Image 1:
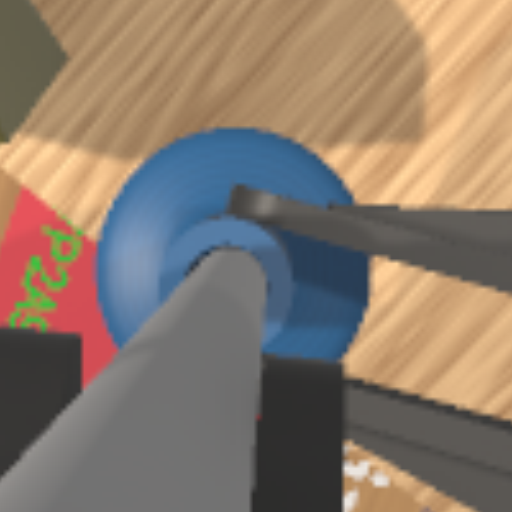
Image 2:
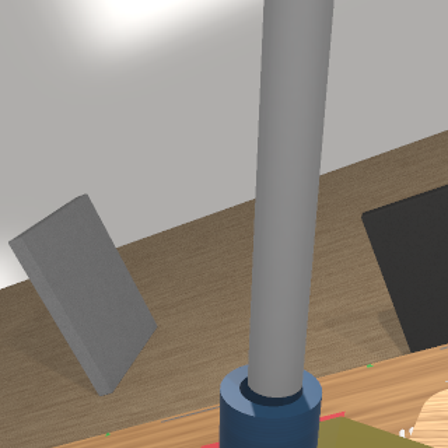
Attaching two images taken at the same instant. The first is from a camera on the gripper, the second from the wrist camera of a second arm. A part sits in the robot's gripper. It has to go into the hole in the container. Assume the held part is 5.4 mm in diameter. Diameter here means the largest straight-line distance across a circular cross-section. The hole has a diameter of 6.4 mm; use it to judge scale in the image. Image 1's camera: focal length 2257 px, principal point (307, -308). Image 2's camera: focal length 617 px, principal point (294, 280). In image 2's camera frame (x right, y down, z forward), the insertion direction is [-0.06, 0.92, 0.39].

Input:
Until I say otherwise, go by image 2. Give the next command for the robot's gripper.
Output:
It's lined up and straight, so push it straight in.
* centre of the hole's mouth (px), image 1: (225, 287)
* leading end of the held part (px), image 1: (229, 284)
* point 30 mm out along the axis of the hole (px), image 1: (215, 311)
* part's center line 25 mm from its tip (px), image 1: (222, 302)
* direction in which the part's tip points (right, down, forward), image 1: [-0.01, 0.21, 0.98]
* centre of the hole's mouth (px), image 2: (271, 388)
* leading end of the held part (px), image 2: (274, 382)
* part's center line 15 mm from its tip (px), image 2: (283, 238)
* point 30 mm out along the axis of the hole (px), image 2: (288, 72)
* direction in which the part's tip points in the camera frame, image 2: [-0.07, 0.92, 0.39]
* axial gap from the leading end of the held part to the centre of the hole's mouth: 0.9 mm
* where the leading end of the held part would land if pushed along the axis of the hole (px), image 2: (274, 389)
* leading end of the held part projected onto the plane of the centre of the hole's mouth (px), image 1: (230, 284)
